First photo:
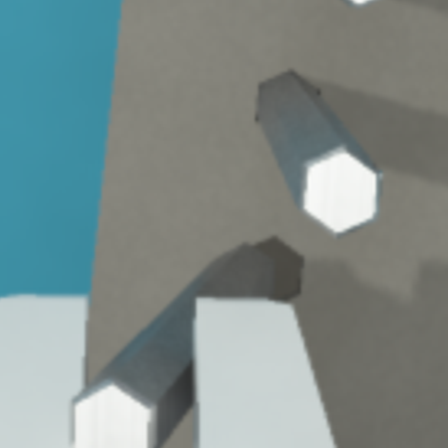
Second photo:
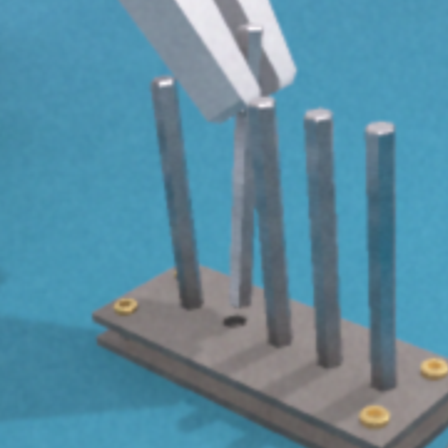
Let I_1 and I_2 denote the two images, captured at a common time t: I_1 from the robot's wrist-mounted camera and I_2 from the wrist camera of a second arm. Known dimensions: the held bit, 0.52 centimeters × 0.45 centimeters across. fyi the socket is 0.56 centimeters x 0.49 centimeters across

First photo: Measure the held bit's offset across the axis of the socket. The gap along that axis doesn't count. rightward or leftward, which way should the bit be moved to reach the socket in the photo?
rightward
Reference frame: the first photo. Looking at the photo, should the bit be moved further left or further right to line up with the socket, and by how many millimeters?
Further right, 2.1 mm
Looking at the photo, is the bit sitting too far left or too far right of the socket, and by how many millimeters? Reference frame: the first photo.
Too far left, 2.1 mm
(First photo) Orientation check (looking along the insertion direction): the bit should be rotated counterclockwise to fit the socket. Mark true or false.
False
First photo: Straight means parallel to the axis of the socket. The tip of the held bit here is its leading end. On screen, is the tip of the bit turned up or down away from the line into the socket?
down
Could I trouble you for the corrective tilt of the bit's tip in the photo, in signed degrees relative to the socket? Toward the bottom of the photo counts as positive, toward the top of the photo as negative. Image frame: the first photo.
-2°
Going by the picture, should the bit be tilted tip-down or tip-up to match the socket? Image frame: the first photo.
tip-up
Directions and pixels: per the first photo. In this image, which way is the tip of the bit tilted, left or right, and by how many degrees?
Right, 9 degrees
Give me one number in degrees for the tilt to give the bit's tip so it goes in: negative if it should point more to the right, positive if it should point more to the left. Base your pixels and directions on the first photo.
+9°
